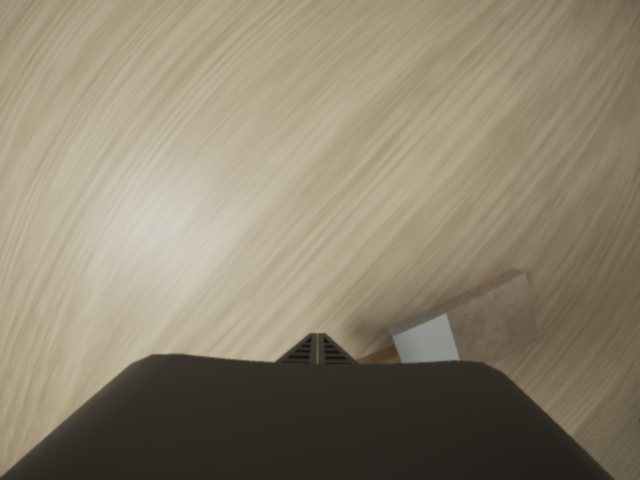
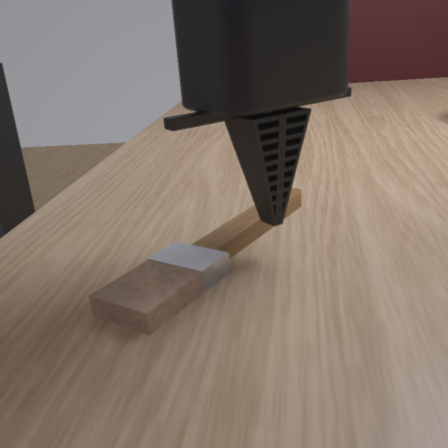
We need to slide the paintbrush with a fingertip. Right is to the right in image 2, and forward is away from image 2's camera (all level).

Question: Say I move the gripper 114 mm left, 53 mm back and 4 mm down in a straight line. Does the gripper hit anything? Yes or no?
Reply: No
